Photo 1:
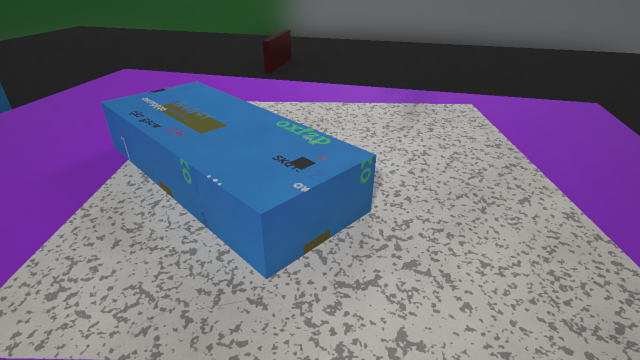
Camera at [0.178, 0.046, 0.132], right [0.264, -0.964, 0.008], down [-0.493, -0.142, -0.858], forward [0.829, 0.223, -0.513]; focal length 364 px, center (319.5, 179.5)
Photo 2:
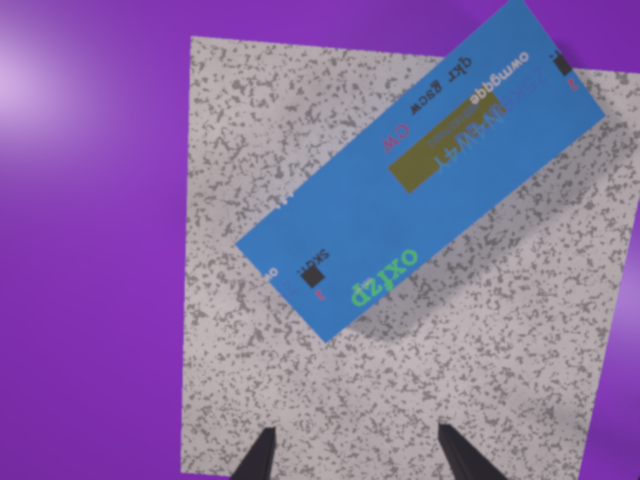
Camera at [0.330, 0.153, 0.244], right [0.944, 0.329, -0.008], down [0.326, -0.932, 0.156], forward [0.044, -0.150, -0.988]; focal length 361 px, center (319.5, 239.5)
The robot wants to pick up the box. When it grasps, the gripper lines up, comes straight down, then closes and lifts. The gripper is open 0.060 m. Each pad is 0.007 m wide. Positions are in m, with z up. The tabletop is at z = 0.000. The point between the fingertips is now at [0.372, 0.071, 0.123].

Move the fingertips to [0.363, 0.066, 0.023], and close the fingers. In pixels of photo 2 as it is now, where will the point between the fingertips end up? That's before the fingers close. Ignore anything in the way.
[326, 328]

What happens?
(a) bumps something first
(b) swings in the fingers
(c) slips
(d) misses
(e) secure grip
c
